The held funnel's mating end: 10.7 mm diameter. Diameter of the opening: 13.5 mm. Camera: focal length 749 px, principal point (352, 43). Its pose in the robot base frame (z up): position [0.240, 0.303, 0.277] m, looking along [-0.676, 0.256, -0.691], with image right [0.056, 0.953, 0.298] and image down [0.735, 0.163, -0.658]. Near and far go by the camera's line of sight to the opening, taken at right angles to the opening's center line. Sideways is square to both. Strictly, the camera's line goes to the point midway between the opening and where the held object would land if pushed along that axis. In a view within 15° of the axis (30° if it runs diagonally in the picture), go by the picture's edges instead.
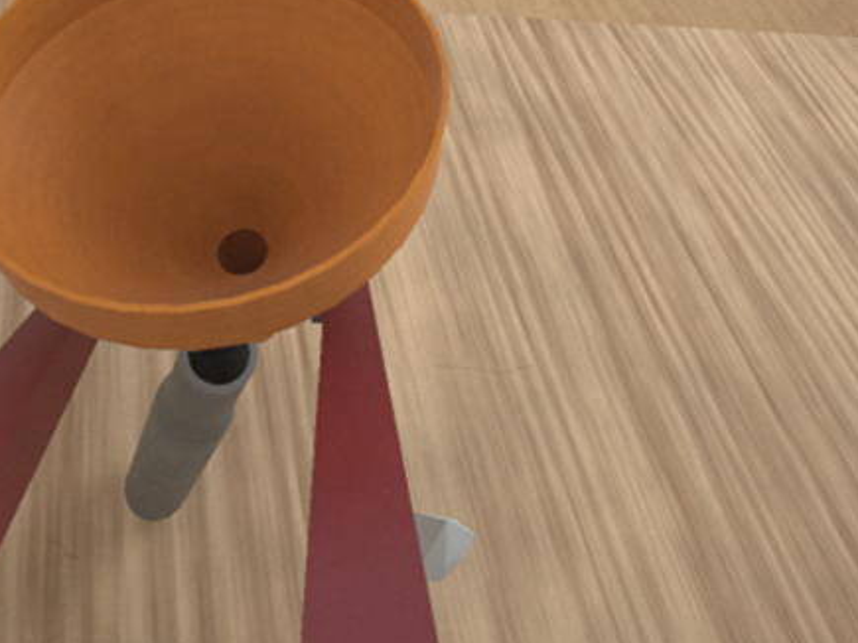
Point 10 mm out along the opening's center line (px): (227, 334)

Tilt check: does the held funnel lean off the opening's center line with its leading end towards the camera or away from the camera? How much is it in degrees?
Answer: Away, 7 deg

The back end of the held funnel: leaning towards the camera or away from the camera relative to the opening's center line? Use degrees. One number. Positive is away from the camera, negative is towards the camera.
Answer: -7

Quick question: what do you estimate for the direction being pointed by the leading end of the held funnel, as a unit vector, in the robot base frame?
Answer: [0.01, 0.30, -0.95]
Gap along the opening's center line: 0.0115 m

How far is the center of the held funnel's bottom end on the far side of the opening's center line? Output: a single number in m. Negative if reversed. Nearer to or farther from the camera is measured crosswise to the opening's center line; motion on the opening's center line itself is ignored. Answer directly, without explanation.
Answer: 0.0045

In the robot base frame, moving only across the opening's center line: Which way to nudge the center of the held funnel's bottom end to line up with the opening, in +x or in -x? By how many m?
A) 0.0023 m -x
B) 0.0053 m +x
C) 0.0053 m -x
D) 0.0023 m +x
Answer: D

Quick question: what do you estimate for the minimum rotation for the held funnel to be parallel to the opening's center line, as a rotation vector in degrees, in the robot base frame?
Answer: [-17, 1, 0]
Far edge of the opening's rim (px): (233, 325)
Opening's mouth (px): (219, 352)
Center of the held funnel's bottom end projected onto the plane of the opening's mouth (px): (247, 344)
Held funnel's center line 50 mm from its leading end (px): (230, 195)
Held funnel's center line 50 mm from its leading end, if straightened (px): (323, 200)
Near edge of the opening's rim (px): (204, 381)
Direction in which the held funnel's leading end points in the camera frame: [0.00, 0.68, 0.73]
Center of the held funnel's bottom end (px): (258, 323)
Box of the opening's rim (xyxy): [187, 322, 250, 385]
